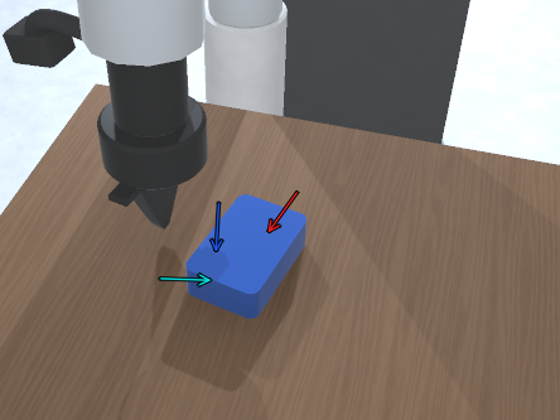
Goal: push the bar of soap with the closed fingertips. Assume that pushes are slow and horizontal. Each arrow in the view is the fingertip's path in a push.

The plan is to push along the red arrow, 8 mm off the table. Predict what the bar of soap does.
It slides along with almost no turn.
